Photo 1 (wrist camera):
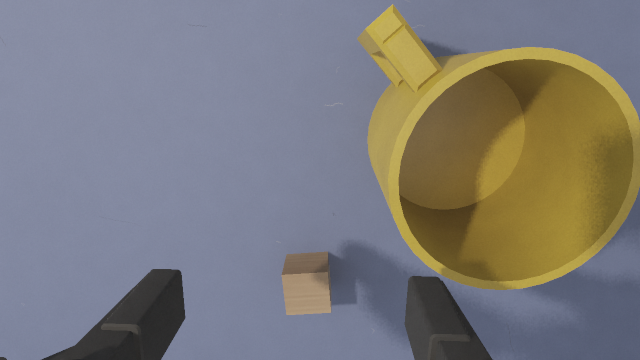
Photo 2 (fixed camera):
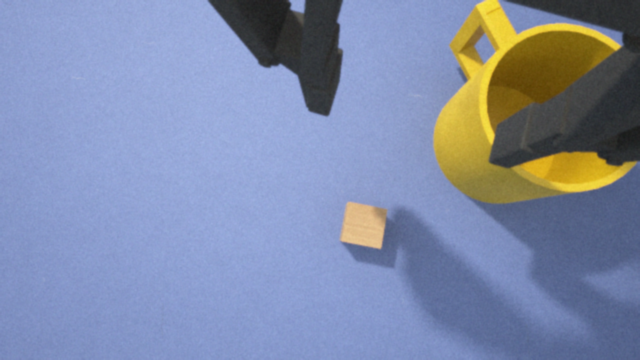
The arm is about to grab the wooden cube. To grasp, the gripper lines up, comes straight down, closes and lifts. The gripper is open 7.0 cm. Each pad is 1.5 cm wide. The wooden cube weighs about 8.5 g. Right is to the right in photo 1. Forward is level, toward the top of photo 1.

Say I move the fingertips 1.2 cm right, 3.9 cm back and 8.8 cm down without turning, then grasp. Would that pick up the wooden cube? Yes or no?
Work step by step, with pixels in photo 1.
Open fingertips: (267, 271) and (394, 274)
Their height above the table: 1.3 cm
Way in: clear.
The fingers overlap it by 1.2 cm from their tips.
Width at the pads: 2.4 cm
Once gripped, the pads press on it head-on.
Weight: about 8.5 g
Center of mass: (307, 282), 0.8 cm horizontally from the middle of where it's gripped
The pads can hold that.
Answer: Yes
